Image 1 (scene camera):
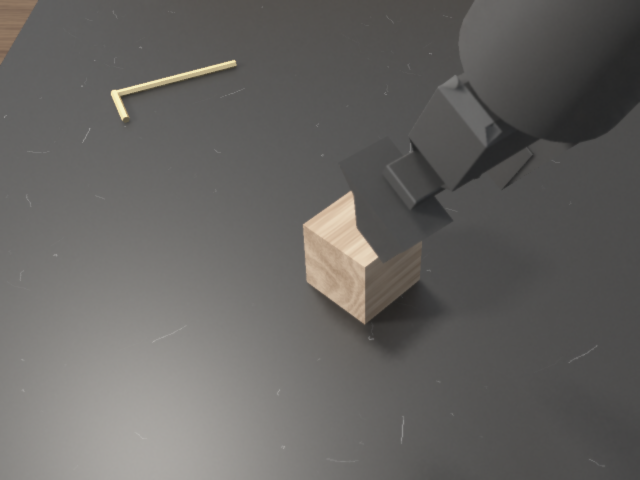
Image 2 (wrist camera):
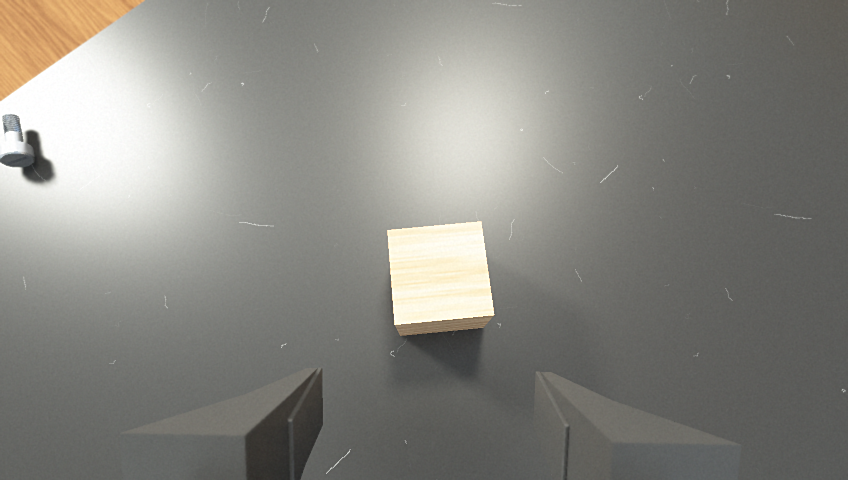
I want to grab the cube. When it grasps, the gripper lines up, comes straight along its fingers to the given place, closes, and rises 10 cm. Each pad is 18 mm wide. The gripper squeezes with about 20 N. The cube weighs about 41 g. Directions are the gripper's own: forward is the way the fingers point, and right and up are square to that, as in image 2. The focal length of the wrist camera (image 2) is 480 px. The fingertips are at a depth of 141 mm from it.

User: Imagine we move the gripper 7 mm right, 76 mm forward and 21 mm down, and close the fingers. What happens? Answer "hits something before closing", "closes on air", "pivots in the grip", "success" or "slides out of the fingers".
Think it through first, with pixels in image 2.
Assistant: Open fingertips: [375, 363] and [511, 366]
Their height above the table: 12 mm
Way in: clear.
Between the pads: nothing. They close 7 mm to the side of it.
Answer: closes on air

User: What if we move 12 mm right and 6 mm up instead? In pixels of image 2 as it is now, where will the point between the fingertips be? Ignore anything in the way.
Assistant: [470, 380]

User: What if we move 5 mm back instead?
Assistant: [428, 405]

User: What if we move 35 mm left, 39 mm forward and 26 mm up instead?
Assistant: [333, 279]

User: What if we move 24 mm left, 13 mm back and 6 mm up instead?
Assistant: [336, 396]

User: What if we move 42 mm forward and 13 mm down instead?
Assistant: [428, 381]

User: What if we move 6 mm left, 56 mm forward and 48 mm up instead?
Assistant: [415, 217]

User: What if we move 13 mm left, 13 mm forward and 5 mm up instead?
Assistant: [387, 364]

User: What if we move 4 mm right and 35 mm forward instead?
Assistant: [438, 353]
